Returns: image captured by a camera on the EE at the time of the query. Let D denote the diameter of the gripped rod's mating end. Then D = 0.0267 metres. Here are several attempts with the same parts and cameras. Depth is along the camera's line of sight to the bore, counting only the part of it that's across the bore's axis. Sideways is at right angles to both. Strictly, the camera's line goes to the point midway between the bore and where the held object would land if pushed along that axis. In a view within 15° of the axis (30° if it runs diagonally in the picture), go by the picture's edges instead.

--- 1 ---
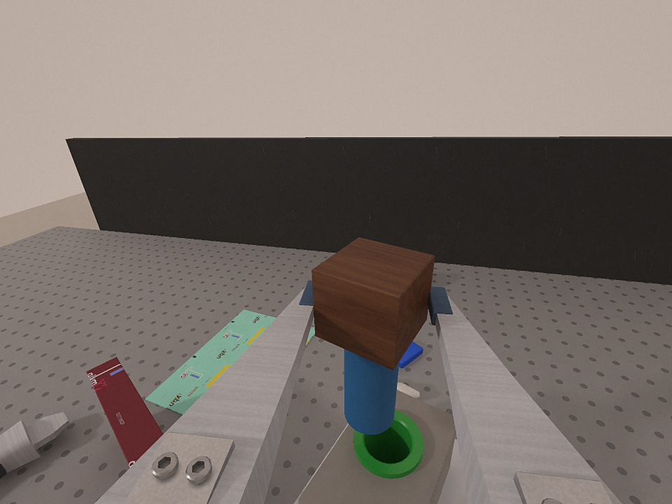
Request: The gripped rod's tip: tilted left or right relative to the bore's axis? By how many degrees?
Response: 1° left

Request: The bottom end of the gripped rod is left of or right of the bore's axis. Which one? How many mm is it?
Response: 10.6 mm left

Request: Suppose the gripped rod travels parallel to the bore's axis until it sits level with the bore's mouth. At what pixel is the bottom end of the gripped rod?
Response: [368, 440]

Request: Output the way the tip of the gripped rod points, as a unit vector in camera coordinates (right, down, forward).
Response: [0.02, 0.90, 0.44]

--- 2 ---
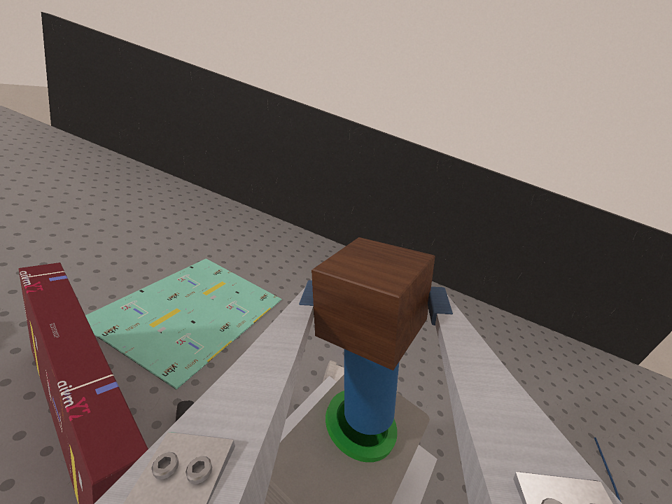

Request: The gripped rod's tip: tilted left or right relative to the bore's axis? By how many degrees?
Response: 16° right

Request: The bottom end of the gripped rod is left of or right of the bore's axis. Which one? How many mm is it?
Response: 1.5 mm right

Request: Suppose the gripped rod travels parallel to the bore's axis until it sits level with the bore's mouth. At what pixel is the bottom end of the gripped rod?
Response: [366, 418]

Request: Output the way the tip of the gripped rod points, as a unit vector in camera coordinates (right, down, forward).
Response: [0.02, 0.90, 0.44]

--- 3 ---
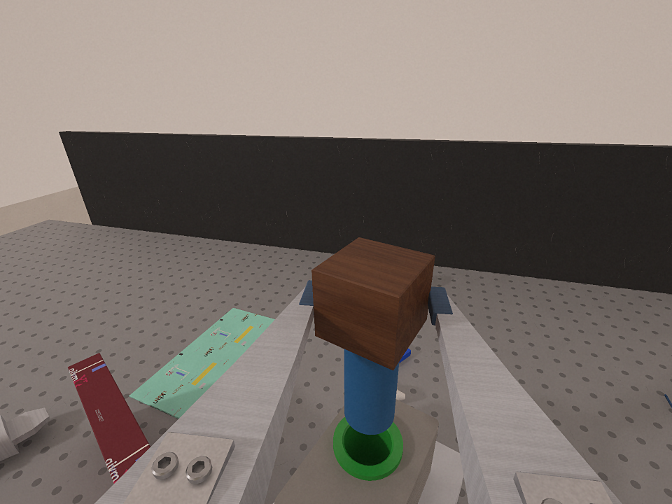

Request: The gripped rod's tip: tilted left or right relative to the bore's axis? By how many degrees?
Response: 0°

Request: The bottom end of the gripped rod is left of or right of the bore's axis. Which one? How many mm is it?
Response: 0.1 mm right

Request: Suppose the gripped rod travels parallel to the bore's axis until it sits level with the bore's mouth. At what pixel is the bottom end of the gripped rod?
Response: [368, 439]

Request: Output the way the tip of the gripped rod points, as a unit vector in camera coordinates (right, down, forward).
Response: [0.02, 0.90, 0.44]

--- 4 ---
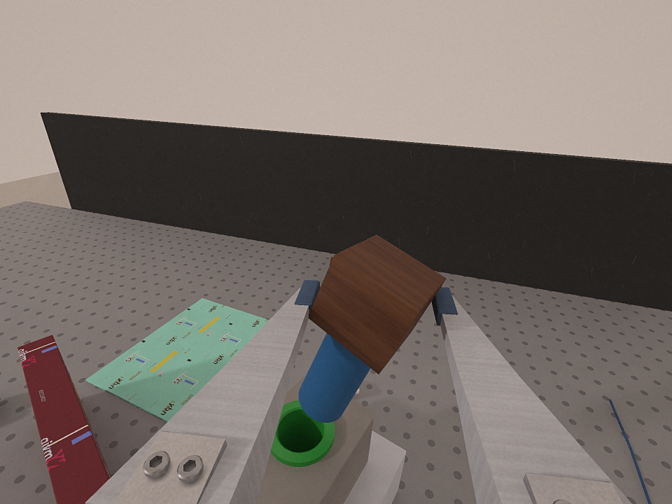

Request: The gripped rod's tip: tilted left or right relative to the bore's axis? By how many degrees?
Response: 18° left

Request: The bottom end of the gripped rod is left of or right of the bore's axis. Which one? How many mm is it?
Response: 10.9 mm right

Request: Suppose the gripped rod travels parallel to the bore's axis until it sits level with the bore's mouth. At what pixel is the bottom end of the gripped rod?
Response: [319, 430]

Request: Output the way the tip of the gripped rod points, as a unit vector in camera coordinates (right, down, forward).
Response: [-0.35, 0.81, 0.47]

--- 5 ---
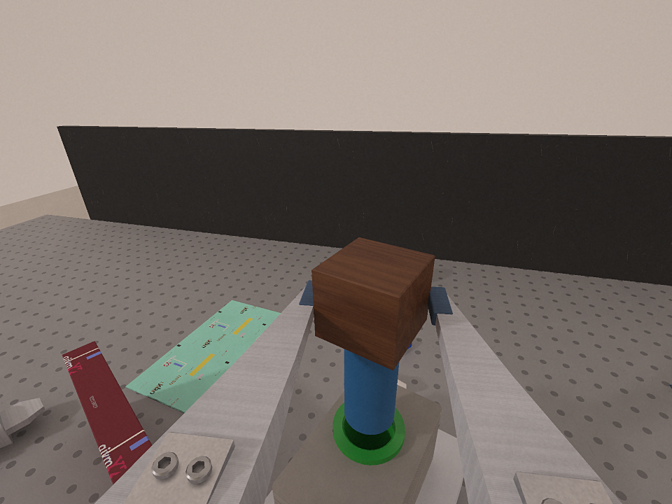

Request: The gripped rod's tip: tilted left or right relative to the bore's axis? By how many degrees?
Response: 0°

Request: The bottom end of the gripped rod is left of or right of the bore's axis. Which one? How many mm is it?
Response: 0.0 mm

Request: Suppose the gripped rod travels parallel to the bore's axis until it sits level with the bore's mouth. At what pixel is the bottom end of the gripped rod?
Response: [368, 424]

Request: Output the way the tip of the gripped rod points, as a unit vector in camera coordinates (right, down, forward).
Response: [0.02, 0.90, 0.44]

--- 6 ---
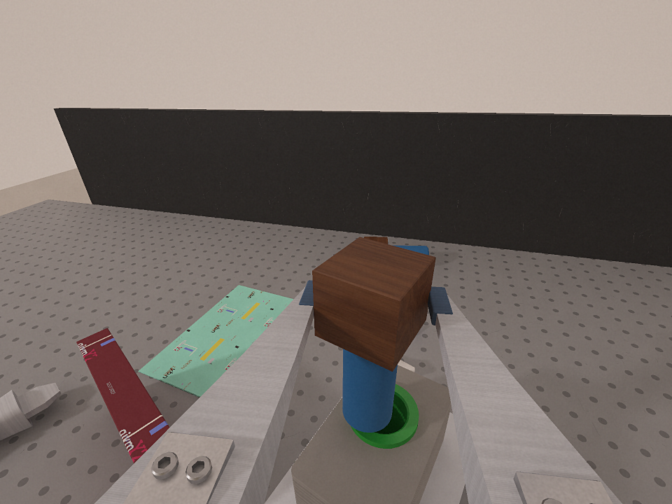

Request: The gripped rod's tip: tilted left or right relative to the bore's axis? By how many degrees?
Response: 1° left

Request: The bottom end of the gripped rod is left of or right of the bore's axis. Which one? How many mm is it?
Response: 8.7 mm left

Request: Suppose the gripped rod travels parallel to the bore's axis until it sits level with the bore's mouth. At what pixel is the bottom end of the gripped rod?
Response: [366, 417]

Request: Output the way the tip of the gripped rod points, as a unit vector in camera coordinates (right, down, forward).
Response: [0.00, 0.89, 0.46]

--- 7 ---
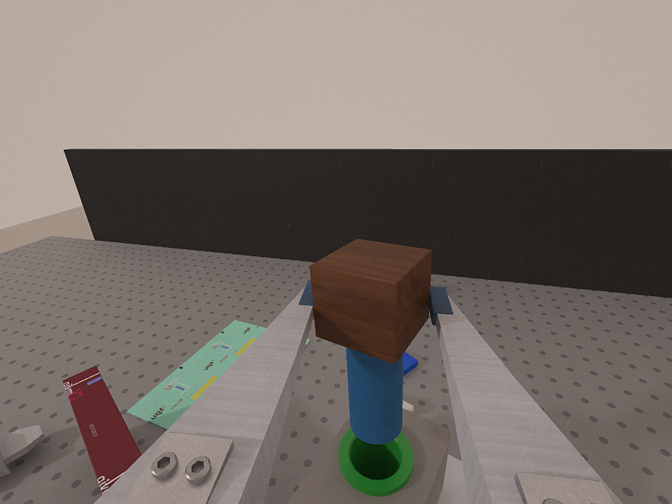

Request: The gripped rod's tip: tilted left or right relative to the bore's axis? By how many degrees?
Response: 2° right

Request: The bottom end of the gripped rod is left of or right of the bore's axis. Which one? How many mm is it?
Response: 0.1 mm left

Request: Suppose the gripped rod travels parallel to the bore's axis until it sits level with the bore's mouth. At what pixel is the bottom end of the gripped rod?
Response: [375, 448]

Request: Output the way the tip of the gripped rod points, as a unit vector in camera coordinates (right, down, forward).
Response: [0.06, 0.94, 0.34]

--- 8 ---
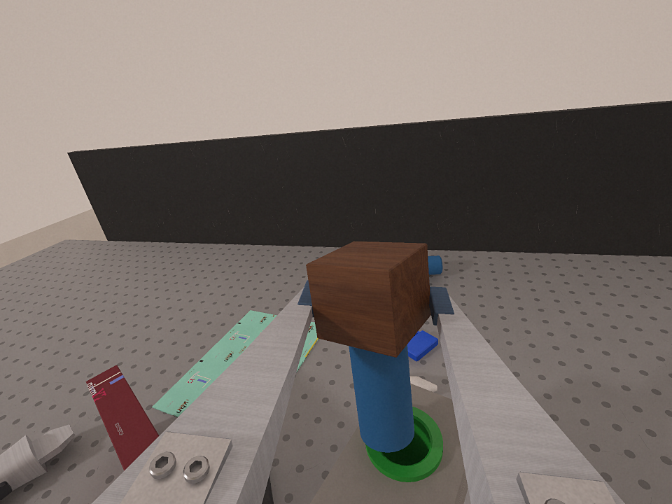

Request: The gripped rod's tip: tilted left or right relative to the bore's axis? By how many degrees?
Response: 2° right

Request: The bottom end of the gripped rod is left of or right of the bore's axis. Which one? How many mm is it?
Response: 7.8 mm left

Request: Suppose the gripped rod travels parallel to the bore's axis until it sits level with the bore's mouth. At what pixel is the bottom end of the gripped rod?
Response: [388, 445]

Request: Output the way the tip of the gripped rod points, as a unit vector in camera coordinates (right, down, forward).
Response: [0.13, 0.96, 0.25]
